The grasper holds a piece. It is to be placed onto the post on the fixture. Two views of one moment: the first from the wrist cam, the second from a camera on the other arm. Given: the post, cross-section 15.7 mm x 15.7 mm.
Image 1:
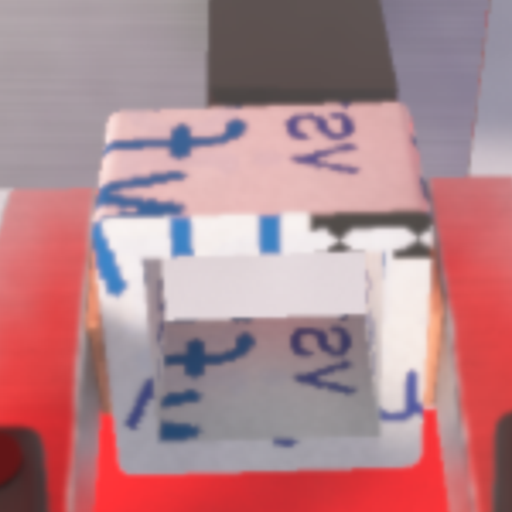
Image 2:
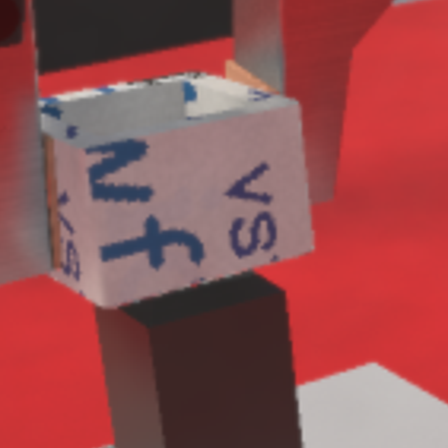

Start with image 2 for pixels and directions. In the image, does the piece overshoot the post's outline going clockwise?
No.
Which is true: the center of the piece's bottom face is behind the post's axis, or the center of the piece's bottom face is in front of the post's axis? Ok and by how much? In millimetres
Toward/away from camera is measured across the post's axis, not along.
3.5 mm in front
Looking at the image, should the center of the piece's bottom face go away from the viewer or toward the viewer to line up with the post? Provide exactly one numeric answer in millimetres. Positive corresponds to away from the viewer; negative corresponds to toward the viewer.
3.5
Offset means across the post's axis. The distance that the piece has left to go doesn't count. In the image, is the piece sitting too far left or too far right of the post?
Left
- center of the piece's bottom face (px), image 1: (262, 233)
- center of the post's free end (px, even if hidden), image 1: (299, 184)
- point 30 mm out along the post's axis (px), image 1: (316, 413)
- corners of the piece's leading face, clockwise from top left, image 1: (107, 109), (410, 100), (400, 343), (131, 351)
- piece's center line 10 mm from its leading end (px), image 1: (265, 303)
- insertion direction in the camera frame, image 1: [-0.02, -0.60, 0.80]
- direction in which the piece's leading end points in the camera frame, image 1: [-0.02, -0.60, 0.80]
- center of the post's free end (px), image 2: (185, 272)
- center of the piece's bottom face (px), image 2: (163, 253)
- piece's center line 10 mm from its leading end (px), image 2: (151, 162)
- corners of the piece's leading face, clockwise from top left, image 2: (10, 255), (212, 205), (318, 251), (104, 311)
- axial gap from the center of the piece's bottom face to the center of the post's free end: 3.7 mm
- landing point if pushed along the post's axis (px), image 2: (167, 285)
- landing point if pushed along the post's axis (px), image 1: (262, 210)
